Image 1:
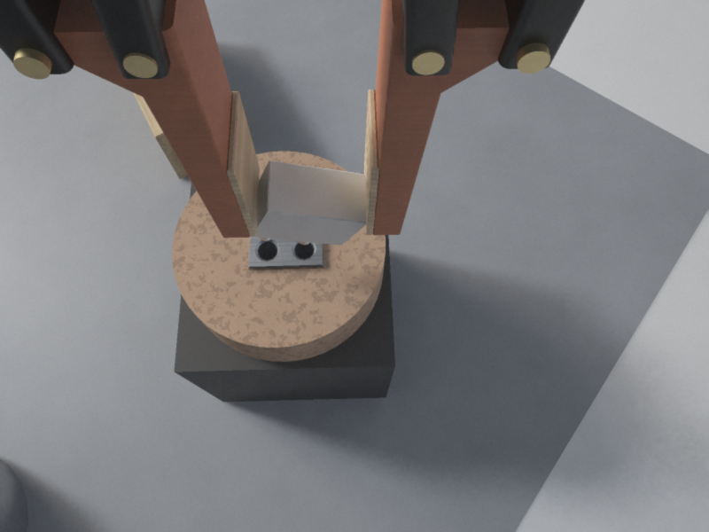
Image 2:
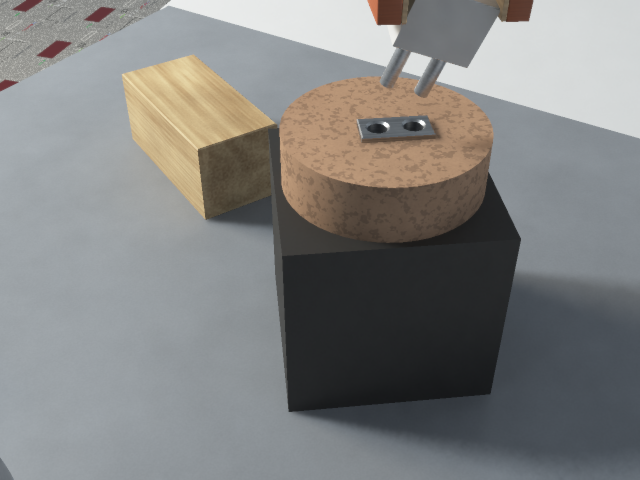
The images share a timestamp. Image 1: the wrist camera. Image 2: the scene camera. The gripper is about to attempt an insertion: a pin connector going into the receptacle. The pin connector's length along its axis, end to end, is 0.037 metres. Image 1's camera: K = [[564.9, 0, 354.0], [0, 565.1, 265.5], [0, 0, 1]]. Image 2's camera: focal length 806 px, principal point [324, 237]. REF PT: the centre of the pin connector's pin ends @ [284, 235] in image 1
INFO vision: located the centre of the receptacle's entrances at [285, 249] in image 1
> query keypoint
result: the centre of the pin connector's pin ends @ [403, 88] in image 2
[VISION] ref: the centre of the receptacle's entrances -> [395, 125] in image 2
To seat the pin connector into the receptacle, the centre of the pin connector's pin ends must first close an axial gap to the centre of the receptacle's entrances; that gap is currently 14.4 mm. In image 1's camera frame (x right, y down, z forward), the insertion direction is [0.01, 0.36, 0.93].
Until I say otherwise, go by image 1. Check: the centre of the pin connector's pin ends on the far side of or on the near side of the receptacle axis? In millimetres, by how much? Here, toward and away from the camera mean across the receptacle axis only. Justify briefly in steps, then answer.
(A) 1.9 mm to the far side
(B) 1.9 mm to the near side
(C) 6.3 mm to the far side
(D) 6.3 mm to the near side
Image 1: lower end at [284, 235], receptacle at [285, 249]
Image 2: lower end at [403, 88], receptacle at [395, 125]
Let g be the gap along the axis, d the offset away from image 1's camera, and s the offset to the right in image 1
s ≈ 1.0 mm
In image 1 it looks 4.2 mm out along the axis: 0.41 g + 0.91 d - 0.01 s = 4.2
In image 2 it looks 11.8 mm out along the axis: 0.86 g + 0.45 d + 0.25 s = 11.8
Solving: g = 14.4 mm, d = -1.9 mm
Answer: B

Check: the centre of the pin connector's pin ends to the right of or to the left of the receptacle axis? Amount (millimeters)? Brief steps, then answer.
Lower end at [284, 235], receptacle at [285, 249]
Gap along the axis ≈ 14.4 mm
Pushed straight in, it lands at [290, 253]
Its miss has a component of 3.2 px right
Scale that way ≈ 3.09 px/mm
Offset = 3.2 / 3.09 = 1.0 mm
Answer: 1.0 mm right

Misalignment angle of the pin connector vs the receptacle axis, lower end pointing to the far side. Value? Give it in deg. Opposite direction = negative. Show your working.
Lower end at [284, 235]
30 mm back along its center line: [311, 201]
If it were straight, that would be at [269, 186]
The difference has a component of 22.7 px to the near side
At about 3.5 px/mm, that's 22.7 / 3.5 = 6.5 mm
Its top leans asin(6.5 / 30) = 13° that way, so its lower end points to the far side
Answer: +13

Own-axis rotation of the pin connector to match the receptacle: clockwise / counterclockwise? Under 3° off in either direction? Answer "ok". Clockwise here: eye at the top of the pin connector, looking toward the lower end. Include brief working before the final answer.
Across its lower end, its midline runs from [257, 232] to [311, 237]
Matched to the receptacle, that would run from [257, 232] to [311, 237]
So it's rolled about 0°
Answer: ok

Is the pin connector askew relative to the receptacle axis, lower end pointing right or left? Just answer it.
Left

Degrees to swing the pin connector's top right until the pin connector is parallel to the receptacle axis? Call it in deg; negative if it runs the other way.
-17
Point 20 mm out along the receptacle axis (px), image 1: [277, 222]
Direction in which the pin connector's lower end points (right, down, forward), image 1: [-0.34, 0.23, 0.91]
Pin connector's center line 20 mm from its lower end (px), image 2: [431, 35]
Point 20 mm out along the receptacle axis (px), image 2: [399, 70]
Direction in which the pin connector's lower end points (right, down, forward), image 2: [-0.36, 0.67, 0.65]
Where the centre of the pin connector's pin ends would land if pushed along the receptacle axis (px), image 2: [401, 128]
